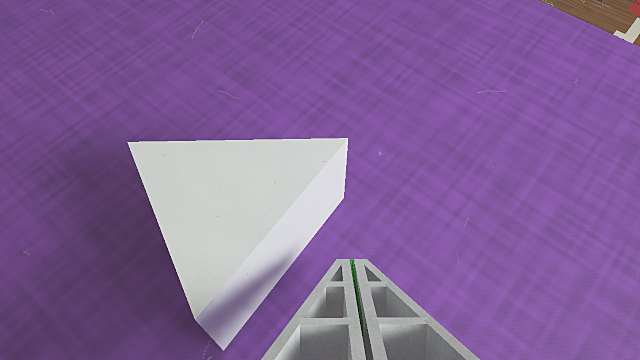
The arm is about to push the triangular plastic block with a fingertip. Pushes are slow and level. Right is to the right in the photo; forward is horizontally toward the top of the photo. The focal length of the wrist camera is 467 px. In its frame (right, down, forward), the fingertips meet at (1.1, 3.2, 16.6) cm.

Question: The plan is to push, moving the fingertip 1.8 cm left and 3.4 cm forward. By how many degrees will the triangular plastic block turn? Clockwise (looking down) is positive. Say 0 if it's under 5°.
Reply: -20
